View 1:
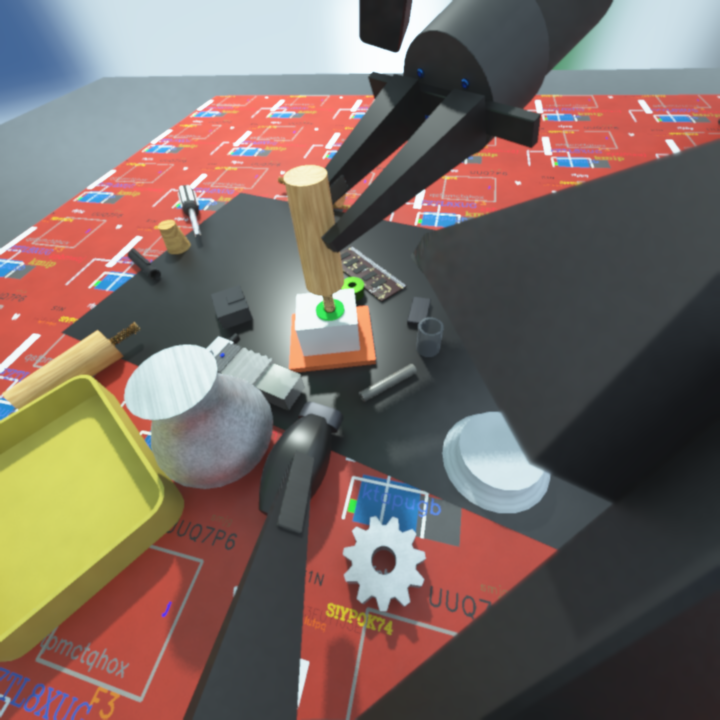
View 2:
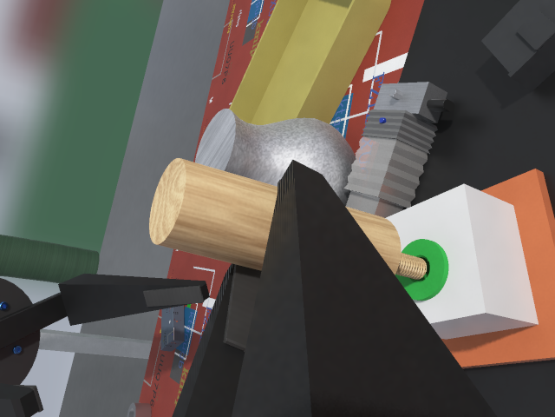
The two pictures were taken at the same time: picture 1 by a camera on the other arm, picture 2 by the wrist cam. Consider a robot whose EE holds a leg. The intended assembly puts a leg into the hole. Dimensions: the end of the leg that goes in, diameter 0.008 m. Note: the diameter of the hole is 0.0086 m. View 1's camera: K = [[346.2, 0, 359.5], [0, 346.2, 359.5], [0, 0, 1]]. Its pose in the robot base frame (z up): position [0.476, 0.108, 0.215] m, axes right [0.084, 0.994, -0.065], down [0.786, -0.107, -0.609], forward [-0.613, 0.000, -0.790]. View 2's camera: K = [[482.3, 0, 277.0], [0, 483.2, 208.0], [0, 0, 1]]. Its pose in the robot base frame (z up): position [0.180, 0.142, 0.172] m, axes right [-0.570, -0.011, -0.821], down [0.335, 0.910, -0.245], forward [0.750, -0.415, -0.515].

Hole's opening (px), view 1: [329, 308]
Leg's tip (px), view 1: [329, 308]
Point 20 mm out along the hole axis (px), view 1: [325, 287]
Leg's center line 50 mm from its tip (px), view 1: [319, 250]
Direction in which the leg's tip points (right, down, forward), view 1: [0.07, 0.61, 0.79]
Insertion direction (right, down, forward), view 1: [0.07, 0.61, 0.79]
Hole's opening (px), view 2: [418, 268]
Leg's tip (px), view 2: [418, 268]
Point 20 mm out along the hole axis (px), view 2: [378, 258]
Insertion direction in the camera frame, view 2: [0.82, 0.25, 0.52]
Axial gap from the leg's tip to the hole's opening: 0.1 mm
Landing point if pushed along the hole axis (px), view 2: [418, 268]
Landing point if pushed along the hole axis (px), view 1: [329, 308]
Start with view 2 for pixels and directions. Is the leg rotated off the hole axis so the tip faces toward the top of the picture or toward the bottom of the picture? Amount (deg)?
0 degrees
